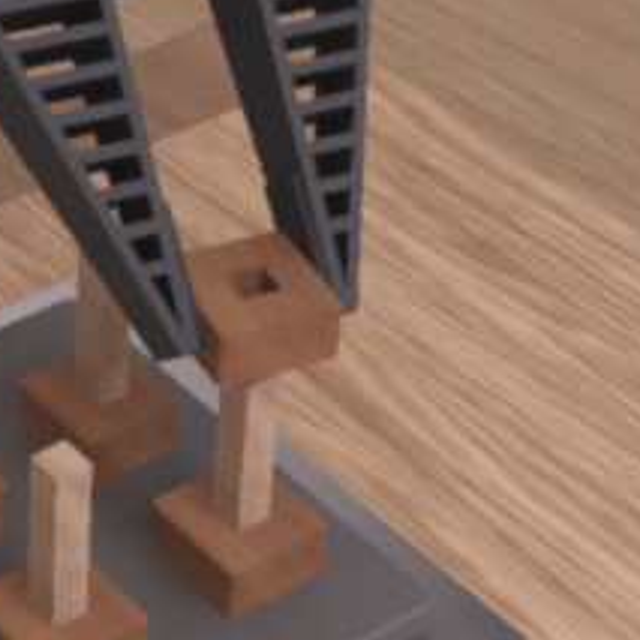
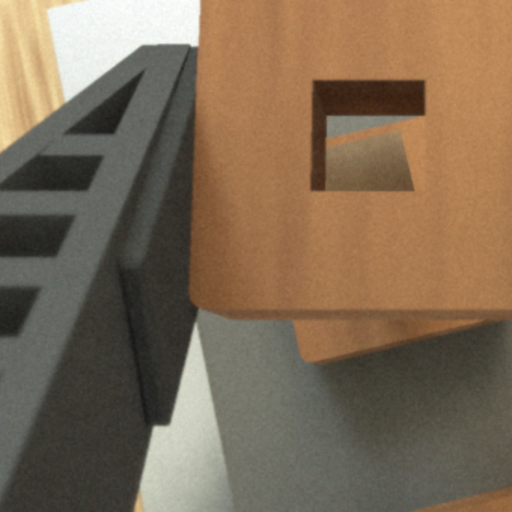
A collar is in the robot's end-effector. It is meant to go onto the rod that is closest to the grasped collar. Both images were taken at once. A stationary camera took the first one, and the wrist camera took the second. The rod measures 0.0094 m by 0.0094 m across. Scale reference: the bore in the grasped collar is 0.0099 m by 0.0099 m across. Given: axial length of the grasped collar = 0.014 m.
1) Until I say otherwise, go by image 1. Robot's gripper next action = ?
Roll the collar 13.6° anticlockwise, as seen from its top. Move the collar 1 mm to the right and 1 mm away from the viewer. Then guide it straight on.
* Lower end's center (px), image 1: (247, 332)
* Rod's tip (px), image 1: (250, 369)
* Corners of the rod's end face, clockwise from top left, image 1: (221, 366), (253, 351), (280, 372), (248, 388)
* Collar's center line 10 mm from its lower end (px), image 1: (250, 297)
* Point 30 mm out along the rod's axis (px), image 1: (259, 263)
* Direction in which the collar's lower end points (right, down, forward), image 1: [0.01, 0.86, 0.51]
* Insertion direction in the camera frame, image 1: [0.01, 0.86, 0.51]
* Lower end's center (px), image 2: (376, 165)
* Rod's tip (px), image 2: (367, 182)
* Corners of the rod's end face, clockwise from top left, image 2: (314, 150), (400, 130), (420, 214), (334, 235)
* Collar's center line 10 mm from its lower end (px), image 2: (371, 145)
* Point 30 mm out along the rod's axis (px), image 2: (347, 123)
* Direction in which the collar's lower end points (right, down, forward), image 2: [0.00, 0.18, 0.98]
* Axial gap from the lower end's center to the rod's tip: 11 mm
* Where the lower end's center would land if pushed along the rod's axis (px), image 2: (381, 183)
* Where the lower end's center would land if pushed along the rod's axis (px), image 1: (244, 370)
